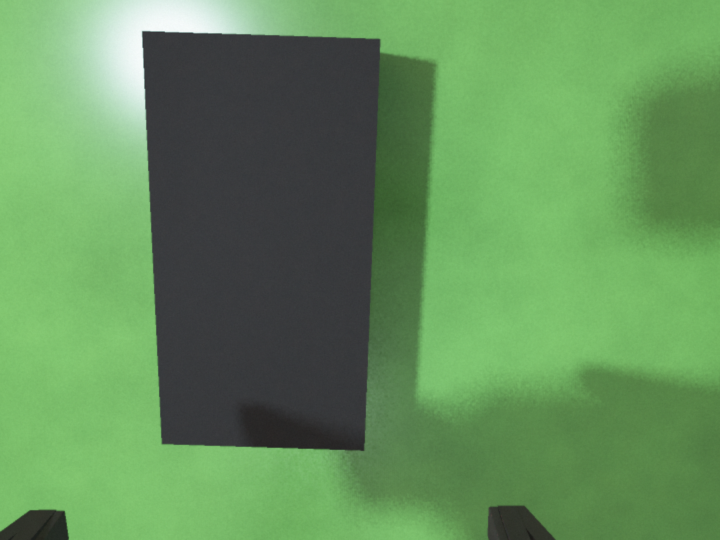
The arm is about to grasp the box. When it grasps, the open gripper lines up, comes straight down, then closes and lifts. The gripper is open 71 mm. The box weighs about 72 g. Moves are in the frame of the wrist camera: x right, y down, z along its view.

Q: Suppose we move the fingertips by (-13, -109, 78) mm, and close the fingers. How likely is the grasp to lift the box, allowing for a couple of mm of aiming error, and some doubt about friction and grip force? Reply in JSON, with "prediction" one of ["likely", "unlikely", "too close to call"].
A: {"prediction": "too close to call"}

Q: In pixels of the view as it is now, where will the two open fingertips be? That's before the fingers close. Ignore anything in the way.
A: (143, 39) and (389, 36)

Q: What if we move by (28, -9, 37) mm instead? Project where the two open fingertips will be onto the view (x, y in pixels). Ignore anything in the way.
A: (265, 422) and (581, 419)
